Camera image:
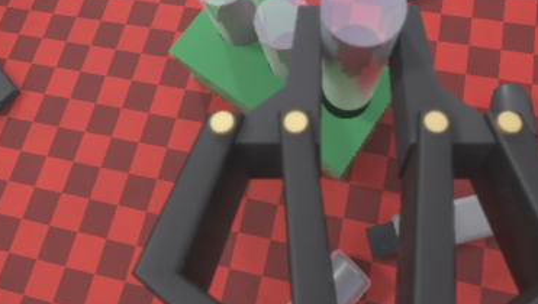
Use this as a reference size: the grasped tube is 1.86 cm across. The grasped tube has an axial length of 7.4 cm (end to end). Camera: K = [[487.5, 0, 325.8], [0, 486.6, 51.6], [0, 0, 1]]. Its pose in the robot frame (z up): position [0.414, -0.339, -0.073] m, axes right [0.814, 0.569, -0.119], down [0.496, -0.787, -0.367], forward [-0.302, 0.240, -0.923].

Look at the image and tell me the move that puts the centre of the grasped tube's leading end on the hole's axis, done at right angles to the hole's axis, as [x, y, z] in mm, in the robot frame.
[0.1, -0.9, 0.0]
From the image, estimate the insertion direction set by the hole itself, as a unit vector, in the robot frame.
[-0.14, 0.00, -0.99]
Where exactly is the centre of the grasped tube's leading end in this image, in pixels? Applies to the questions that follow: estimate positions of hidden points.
(348, 85)
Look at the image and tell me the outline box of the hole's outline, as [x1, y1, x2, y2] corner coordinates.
[320, 68, 371, 118]
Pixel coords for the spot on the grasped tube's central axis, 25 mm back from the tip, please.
(352, 66)
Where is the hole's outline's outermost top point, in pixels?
(345, 68)
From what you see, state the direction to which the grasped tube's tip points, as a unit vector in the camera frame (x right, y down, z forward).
[0.00, 0.30, 0.96]
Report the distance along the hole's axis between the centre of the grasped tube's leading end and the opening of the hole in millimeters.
Hard to tell from nearly end-on: probably 1 to 21 mm. A look from the side would help.
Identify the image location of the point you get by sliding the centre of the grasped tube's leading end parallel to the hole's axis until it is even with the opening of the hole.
(347, 91)
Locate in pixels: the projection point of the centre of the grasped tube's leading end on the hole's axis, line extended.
(347, 87)
